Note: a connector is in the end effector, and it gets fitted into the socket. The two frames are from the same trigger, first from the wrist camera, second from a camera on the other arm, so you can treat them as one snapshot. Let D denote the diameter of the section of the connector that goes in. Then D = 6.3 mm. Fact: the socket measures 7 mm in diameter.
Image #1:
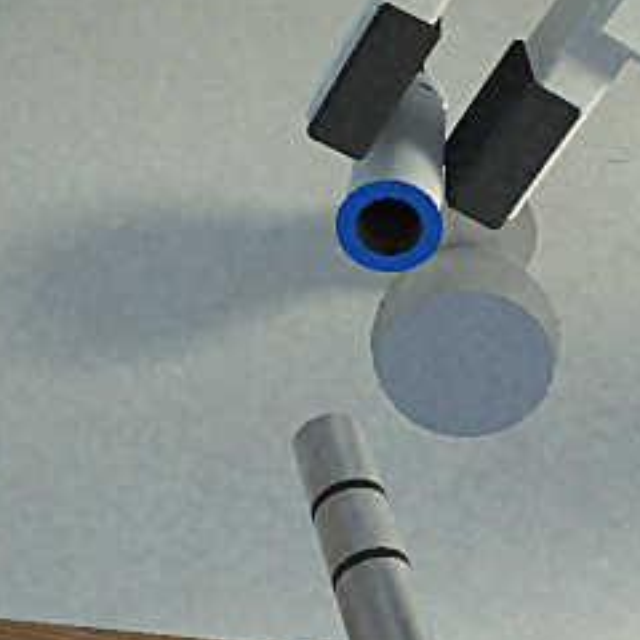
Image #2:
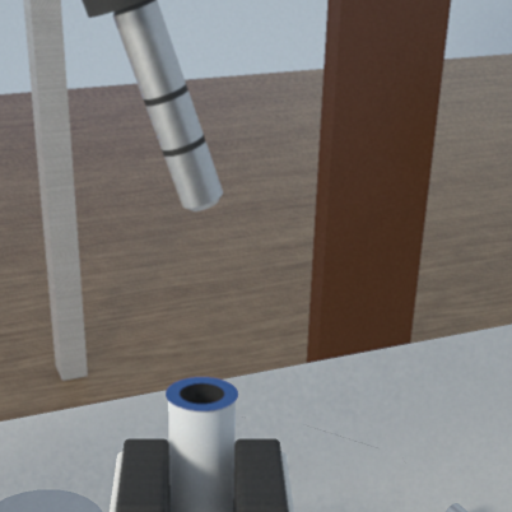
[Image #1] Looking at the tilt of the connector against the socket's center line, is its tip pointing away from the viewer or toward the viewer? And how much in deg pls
4 degrees toward

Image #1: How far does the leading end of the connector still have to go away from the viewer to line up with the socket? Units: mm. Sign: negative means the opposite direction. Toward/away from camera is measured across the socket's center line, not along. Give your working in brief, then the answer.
Image #1: tip at (325, 432), socket at (389, 226)
Image #2: tip at (204, 204), socket at (202, 393)
Let g be the gap along the axis, d the offset away from image #1's camera, and s the offset to the right in image #1
s ≈ -2.9 mm
In image #1 it looks 18.7 mm out along the axis: 0.46 g + 0.89 d + 0.02 s = 18.7
In image #2 it looks 27.9 mm out along the axis: 0.88 g + 0.44 d - 0.16 s = 27.9
Solving: g = 27.8 mm, d = 6.7 mm
Answer: -6.7

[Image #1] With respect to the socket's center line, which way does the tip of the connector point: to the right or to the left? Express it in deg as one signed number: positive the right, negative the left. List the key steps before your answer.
Tip at (325, 432)
20 mm back along its center line: (381, 608)
If it were straight, that would be at (299, 596)
The difference has a component of 83.6 px to the right
At about 13.08 px/mm, that's 83.6 / 13.08 = 6.4 mm
Its back end leans asin(6.4 / 20) = 19° that way, so its tip points to the left
Answer: -19
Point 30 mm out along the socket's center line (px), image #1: (365, 391)
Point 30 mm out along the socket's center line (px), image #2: (202, 202)
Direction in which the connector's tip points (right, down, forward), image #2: [0.32, 0.84, 0.44]
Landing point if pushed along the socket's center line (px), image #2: (204, 372)
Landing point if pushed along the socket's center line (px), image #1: (352, 277)
